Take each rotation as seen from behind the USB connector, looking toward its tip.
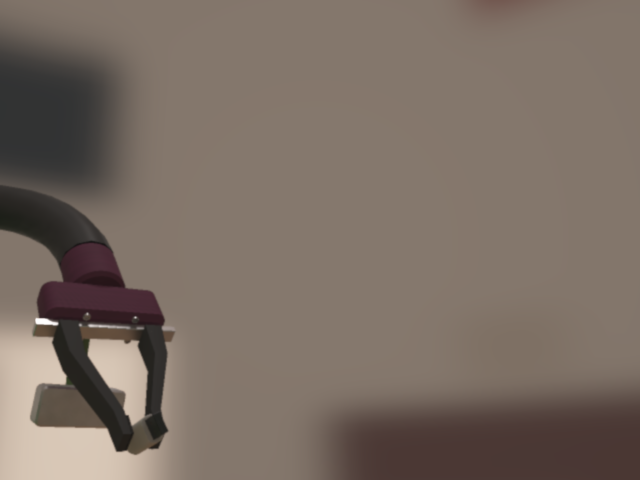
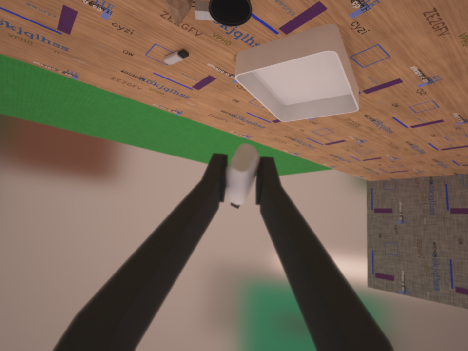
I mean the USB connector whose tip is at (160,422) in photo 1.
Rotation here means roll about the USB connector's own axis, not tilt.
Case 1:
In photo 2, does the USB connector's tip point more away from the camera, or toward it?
away
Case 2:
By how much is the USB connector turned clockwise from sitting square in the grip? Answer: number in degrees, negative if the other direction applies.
22
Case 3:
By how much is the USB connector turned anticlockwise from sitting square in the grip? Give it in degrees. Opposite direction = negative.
-22
